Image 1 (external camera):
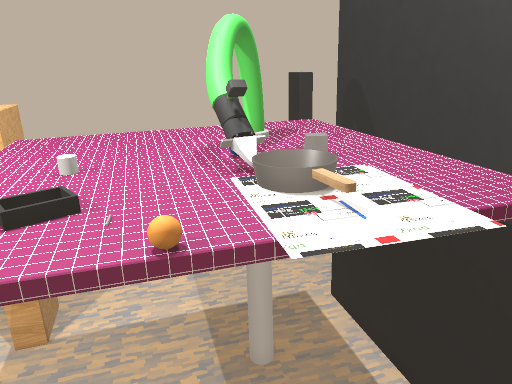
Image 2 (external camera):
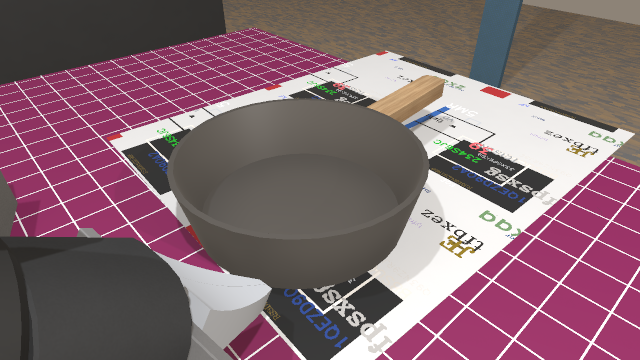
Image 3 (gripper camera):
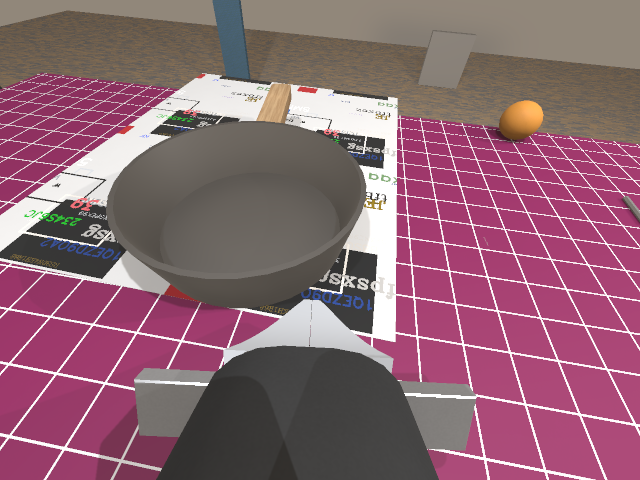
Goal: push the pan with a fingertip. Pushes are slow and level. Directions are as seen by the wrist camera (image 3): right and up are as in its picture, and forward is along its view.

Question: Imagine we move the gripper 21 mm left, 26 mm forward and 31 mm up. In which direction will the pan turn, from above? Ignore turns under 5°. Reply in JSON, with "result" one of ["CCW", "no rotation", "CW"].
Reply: {"result": "no rotation"}
